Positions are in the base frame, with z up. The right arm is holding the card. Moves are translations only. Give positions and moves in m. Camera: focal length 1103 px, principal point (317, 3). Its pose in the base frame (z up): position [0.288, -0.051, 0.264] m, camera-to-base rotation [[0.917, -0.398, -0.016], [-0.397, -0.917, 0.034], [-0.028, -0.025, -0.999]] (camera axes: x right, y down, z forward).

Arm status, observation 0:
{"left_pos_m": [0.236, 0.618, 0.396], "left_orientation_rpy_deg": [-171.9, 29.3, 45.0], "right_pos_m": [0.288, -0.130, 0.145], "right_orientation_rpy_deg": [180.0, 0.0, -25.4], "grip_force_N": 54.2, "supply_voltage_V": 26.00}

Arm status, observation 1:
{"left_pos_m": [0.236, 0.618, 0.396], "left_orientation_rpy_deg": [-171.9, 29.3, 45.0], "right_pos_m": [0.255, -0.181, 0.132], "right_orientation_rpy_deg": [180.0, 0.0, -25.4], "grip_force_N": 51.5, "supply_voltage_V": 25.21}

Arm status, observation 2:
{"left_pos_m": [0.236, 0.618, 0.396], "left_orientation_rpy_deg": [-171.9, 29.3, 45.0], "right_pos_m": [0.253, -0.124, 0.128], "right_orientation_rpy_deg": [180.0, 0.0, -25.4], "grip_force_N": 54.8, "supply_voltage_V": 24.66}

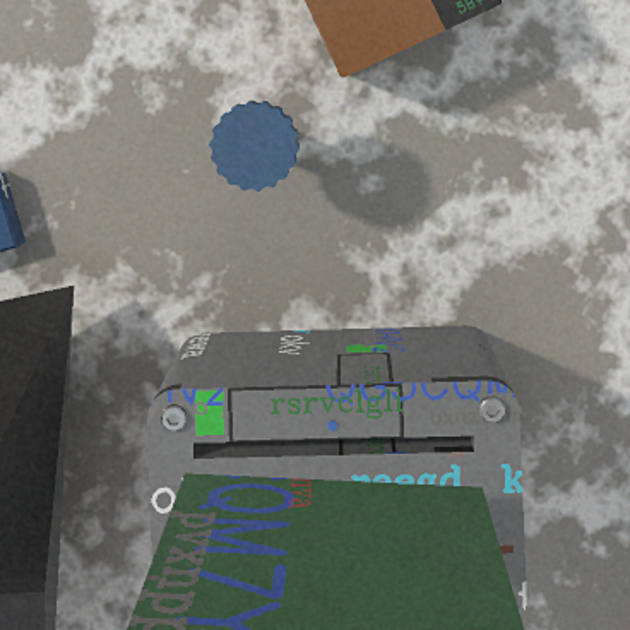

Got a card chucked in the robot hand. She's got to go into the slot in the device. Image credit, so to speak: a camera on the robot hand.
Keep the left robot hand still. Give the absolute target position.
[0.236, 0.618, 0.396]
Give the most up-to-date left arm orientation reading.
[-171.9, 29.3, 45.0]
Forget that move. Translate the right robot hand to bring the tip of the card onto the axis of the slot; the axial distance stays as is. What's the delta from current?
[-0.001, -0.001, 0.000]
